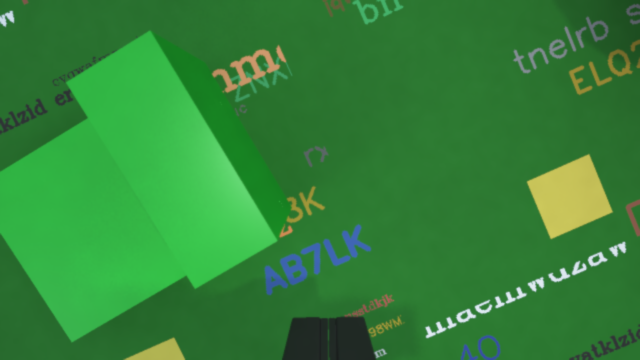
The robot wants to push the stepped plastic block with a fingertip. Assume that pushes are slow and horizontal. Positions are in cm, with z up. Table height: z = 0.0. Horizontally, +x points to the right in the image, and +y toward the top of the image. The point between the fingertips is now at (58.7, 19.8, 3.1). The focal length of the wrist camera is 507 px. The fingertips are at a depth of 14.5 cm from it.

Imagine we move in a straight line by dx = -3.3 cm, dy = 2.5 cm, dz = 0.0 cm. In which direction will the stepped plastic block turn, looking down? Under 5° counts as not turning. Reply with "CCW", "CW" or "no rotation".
no rotation
